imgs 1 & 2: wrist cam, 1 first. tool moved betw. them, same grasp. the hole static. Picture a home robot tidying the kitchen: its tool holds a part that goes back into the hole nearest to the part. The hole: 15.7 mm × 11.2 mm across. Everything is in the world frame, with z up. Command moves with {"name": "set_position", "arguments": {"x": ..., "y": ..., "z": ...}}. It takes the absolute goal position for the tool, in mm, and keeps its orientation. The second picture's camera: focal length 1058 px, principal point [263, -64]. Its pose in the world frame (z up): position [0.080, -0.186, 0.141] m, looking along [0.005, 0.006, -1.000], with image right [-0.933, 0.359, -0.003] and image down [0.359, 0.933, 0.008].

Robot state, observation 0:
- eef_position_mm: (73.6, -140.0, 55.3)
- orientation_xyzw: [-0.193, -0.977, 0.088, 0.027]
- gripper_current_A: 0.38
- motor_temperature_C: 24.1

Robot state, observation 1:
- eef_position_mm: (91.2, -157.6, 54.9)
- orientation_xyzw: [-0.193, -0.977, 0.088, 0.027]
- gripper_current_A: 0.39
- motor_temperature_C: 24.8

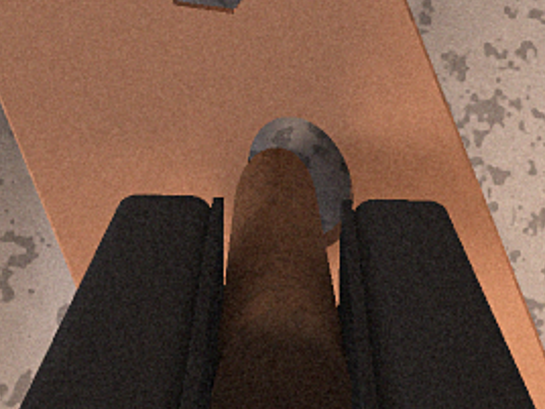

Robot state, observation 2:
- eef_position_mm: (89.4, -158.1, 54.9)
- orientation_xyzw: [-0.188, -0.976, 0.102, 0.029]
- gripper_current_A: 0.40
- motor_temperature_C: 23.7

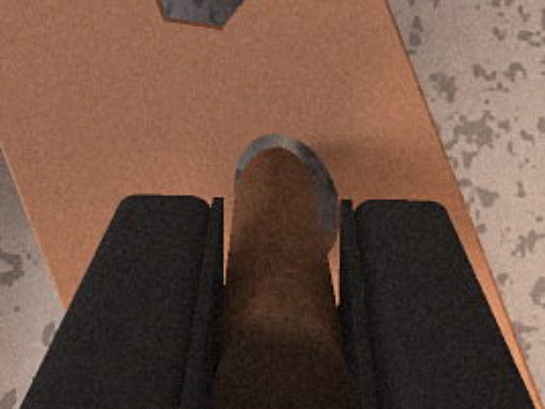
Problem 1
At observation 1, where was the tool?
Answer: (91.2, -157.6, 54.9)
